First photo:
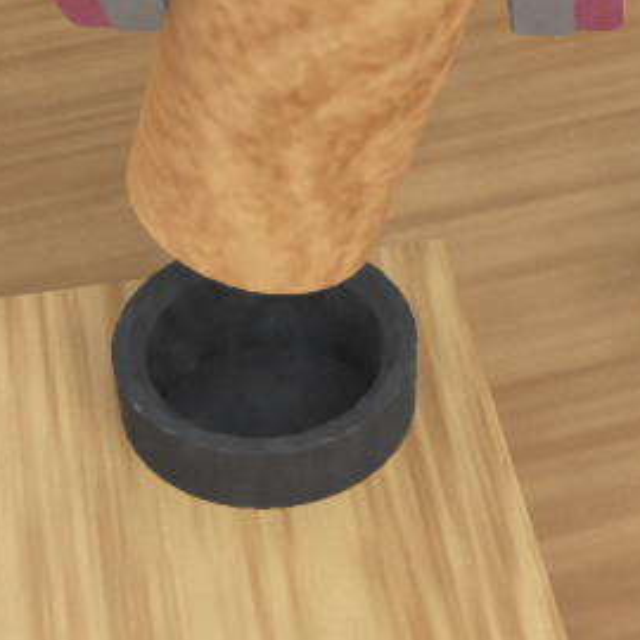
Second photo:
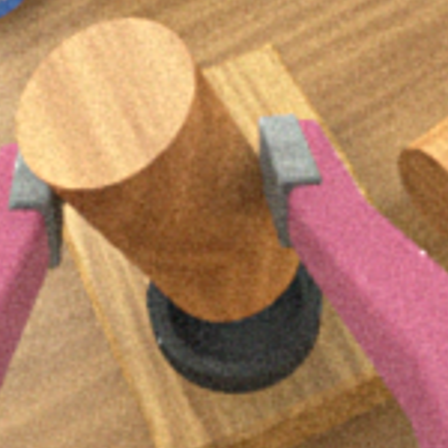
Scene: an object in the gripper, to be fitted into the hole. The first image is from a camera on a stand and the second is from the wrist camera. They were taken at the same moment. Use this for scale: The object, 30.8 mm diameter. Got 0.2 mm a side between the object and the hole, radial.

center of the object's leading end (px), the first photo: (255, 197)
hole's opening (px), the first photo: (264, 337)
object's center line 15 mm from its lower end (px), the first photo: (286, 99)
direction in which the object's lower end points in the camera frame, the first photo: [-0.24, 0.57, 0.79]
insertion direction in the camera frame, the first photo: [0.05, 0.62, 0.78]
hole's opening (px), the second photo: (234, 295)
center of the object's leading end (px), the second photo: (229, 249)
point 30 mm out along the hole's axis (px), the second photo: (227, 233)
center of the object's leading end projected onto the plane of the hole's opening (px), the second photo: (234, 295)
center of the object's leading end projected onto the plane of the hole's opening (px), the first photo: (264, 336)
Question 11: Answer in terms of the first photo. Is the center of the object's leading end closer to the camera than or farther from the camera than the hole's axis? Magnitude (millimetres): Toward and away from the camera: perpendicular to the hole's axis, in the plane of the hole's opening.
0 mm
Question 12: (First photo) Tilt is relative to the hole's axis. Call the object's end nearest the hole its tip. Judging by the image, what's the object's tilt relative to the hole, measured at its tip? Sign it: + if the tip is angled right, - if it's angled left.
-16.5°
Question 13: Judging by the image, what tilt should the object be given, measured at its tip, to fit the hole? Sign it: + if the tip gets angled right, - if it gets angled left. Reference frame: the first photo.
16.5°
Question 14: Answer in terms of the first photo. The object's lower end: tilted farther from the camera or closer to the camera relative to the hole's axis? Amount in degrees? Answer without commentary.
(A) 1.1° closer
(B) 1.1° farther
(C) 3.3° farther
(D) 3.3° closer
C
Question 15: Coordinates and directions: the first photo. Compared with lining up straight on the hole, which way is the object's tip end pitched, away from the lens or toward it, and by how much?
Away from the lens, 3.3°
